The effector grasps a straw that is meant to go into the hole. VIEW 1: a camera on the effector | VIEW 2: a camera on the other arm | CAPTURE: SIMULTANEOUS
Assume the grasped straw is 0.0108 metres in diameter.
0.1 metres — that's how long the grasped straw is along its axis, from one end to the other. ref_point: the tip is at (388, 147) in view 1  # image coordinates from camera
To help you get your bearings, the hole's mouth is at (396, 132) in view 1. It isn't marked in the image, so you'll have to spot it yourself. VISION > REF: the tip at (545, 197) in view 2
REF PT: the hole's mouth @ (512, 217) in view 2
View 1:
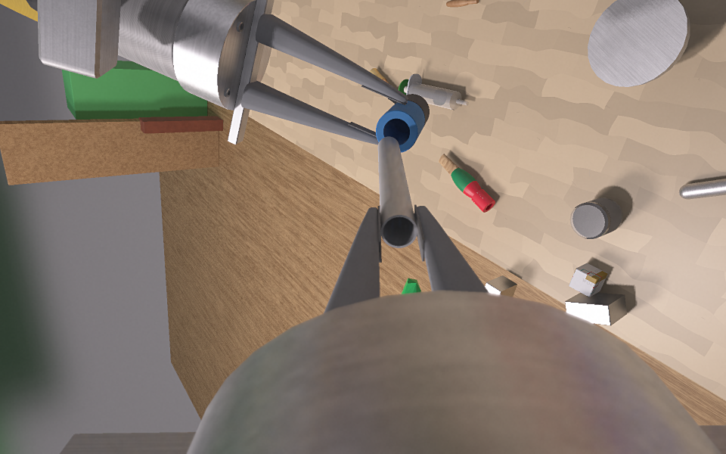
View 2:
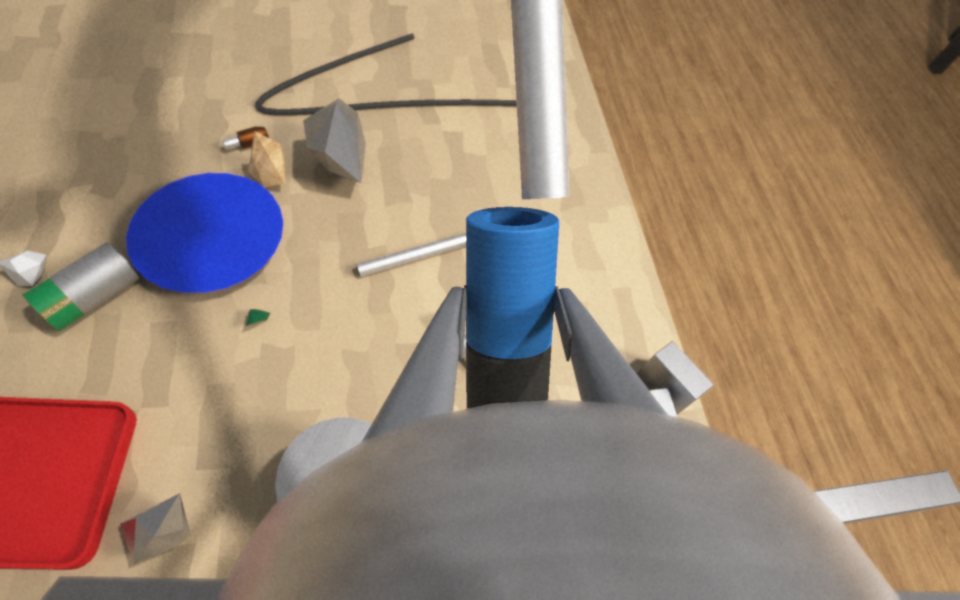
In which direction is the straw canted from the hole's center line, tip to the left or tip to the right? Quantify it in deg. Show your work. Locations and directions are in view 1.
Tip at (388, 147)
50 mm back along its center line: (392, 178)
If it were straight, that would be at (365, 178)
The difference has a component of 26.4 px to the right
At about 2.46 px/mm, that's 26.4 / 2.46 = 10.7 mm
Its rear end leans asin(10.7 / 50) = 12° that way, so its tip points to the left
So: Left, 12°
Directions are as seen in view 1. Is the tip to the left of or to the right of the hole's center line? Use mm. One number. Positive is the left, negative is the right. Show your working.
Tip at (388, 147), hole at (396, 132)
Gap along the axis ≈ 4.9 mm
Pushed straight in, it lands at (390, 144)
Its miss has a component of 5.9 px to the left
Scale that way ≈ 1.95 px/mm
Offset = 5.9 / 1.95 = 3.0 mm
So: 3.0
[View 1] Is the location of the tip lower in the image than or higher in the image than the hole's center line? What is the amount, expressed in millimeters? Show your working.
Tip at (388, 147), hole at (396, 132)
Gap along the axis ≈ 4.9 mm
Pushed straight in, it lands at (390, 144)
Its miss has a component of 13.0 px toward the bottom of the picture
Scale that way ≈ 1.96 px/mm
Offset = 13.0 / 1.96 = 6.6 mm
So: Lower, 6.6 mm
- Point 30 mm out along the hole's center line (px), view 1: (385, 146)
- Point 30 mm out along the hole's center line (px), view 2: (516, 77)
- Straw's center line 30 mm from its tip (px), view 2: (539, 55)
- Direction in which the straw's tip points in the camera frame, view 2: [0.07, 0.97, 0.21]
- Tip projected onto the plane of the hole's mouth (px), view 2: (544, 218)
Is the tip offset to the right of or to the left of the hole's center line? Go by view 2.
Right
